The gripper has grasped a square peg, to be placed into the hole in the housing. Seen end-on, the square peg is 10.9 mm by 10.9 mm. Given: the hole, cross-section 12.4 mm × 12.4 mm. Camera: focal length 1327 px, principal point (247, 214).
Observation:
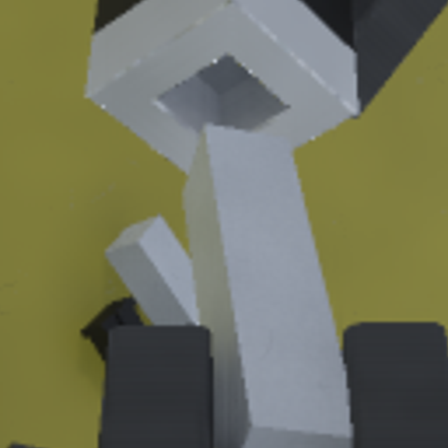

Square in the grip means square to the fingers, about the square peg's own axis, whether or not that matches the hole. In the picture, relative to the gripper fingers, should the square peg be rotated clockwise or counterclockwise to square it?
It should be rotated counterclockwise.

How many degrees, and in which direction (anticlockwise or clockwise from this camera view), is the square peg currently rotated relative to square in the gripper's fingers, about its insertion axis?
16.1°, clockwise

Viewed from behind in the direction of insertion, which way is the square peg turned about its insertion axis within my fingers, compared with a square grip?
Clockwise

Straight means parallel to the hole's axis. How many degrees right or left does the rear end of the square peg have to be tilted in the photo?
6.5° left.

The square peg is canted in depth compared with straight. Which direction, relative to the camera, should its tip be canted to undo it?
Toward the camera

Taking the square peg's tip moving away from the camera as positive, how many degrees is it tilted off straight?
12.1°

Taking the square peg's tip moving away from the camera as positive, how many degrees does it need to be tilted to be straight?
-12.1°

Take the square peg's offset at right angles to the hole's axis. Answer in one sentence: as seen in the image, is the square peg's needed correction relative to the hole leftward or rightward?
Its needed correction is leftward.

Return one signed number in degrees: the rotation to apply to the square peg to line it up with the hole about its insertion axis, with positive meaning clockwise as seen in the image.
33.4

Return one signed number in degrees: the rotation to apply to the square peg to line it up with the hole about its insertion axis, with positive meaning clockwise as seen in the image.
33.4

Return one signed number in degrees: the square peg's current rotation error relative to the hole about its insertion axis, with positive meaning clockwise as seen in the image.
-33.4
